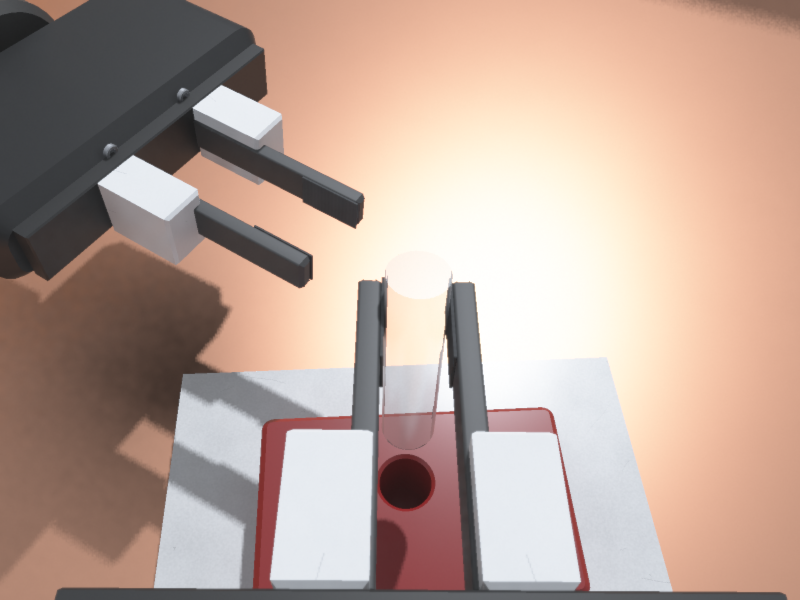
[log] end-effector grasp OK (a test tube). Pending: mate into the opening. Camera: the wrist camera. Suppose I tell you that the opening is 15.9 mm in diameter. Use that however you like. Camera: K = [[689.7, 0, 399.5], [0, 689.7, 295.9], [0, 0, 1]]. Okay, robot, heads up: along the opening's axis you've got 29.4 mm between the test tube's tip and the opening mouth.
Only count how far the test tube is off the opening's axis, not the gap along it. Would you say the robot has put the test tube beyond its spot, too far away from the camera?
Yes

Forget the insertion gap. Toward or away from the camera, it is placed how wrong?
Too far away from the camera

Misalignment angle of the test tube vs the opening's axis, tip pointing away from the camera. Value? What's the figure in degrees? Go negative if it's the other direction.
-6.9

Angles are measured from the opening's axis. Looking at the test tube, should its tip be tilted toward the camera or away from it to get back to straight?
away
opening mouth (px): (405, 481)
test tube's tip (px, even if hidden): (407, 428)
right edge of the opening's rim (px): (431, 484)
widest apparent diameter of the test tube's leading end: 47 px
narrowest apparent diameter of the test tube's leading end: 40 px
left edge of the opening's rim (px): (379, 479)
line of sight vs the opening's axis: 21.2 degrees
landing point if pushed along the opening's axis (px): (404, 470)
